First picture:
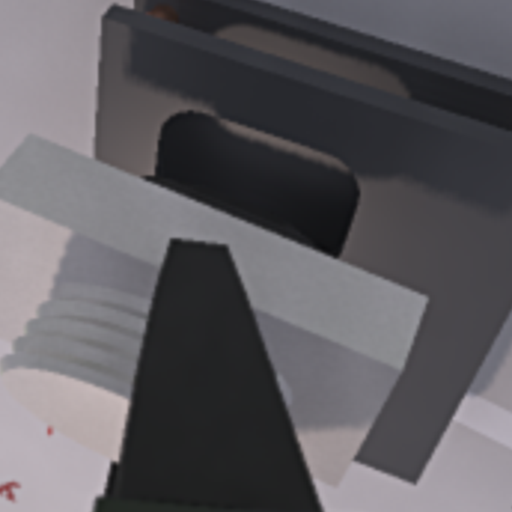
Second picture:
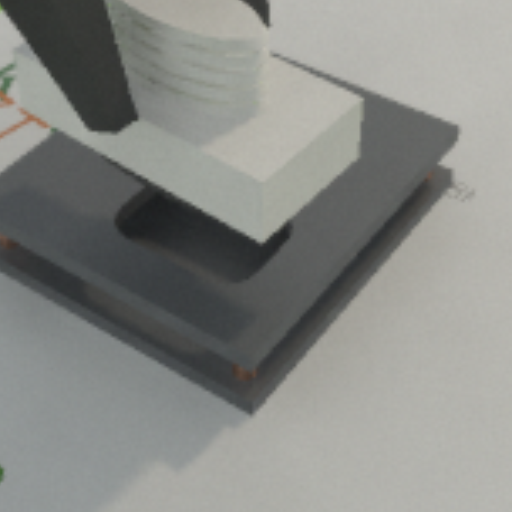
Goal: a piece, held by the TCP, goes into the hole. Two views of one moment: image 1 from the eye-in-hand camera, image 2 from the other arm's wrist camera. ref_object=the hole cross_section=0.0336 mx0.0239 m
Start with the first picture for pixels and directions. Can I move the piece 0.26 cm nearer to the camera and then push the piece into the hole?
No. That move goes the wrong way. Roll the piece 3° anticlockwise, as seen from its back end. Move the piece 0.26 cm further from the camera. Then guide it straight in.

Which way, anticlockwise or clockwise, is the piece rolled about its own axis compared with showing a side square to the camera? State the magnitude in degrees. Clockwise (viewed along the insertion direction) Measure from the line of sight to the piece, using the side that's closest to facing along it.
anticlockwise, 10°

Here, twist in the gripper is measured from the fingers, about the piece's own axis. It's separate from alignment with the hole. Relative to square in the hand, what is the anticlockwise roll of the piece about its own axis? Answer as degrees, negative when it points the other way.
2
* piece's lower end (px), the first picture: [236, 228]
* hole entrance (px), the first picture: [251, 192]
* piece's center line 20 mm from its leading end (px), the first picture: [186, 315]
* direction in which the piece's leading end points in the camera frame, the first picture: [0.39, -0.69, 0.61]
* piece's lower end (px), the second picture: [188, 184]
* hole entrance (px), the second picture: [203, 223]
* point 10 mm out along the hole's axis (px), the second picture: [200, 186]
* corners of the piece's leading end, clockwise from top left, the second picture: [137, 182], [176, 152], [239, 186], [201, 218]
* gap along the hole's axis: 1.17 cm
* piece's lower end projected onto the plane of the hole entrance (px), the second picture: [191, 228]
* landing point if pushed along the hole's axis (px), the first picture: [260, 183]
